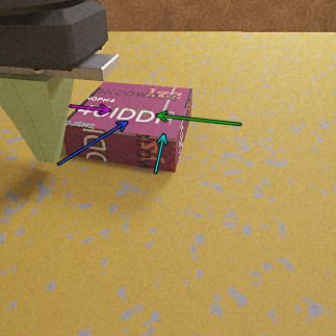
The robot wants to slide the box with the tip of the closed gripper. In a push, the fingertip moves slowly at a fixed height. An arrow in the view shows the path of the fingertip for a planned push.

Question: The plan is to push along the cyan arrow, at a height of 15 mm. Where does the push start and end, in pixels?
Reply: From (155, 172) to (163, 135)

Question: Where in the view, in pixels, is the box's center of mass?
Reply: (133, 119)

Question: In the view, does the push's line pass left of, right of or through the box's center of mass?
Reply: Right of it

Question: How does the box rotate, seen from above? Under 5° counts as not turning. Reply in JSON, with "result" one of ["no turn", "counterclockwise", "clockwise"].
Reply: {"result": "counterclockwise"}
